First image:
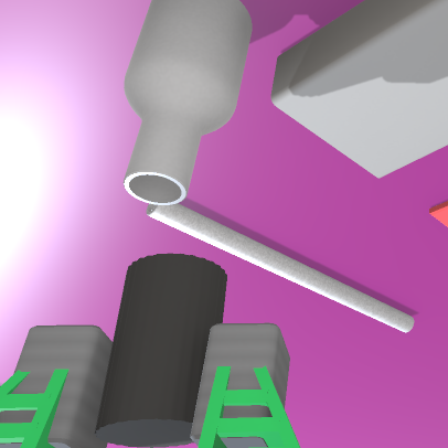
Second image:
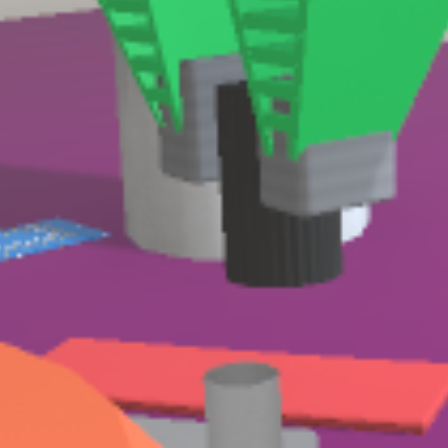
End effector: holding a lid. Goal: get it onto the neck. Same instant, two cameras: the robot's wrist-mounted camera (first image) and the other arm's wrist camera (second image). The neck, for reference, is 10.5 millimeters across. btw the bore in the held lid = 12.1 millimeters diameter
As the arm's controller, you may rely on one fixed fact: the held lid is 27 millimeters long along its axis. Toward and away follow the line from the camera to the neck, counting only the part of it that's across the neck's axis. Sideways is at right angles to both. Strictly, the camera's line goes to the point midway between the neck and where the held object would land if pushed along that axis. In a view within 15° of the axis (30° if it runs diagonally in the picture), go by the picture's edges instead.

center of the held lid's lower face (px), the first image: (178, 275)
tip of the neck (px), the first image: (155, 189)
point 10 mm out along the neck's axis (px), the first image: (142, 237)
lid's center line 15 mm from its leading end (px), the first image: (165, 356)
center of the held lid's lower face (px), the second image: (284, 274)
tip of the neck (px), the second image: (241, 373)
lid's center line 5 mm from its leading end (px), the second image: (282, 240)
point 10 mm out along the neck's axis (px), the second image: (237, 305)
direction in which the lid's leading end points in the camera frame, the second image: [0.06, 1.00, 0.04]
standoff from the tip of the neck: 11.6 mm
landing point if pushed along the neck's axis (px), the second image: (288, 352)
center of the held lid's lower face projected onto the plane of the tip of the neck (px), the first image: (190, 220)

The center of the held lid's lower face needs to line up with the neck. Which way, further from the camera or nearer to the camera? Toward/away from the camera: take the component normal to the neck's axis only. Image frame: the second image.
nearer

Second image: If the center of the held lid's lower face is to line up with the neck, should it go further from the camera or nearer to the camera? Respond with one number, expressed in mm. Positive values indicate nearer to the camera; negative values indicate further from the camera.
8.3

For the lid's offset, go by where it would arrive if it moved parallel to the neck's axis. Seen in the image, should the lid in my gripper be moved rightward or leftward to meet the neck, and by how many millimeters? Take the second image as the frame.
Leftward, 6.7 mm

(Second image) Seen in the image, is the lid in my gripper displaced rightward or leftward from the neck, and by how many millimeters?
Rightward, 6.7 mm

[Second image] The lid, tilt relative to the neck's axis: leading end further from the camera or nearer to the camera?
nearer

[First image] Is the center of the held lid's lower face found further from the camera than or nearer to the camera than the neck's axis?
further

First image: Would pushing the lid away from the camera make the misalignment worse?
Yes
